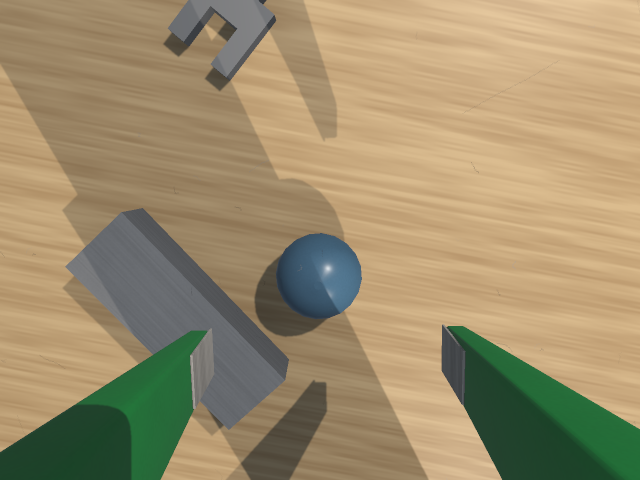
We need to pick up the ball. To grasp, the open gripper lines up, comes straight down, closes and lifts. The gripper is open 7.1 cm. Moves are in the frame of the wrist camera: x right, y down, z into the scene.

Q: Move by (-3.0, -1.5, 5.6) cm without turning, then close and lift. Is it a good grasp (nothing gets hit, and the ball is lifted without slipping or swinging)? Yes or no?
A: No

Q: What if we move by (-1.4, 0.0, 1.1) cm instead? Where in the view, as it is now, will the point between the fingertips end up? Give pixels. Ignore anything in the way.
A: (286, 342)

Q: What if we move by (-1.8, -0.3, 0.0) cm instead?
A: (268, 338)
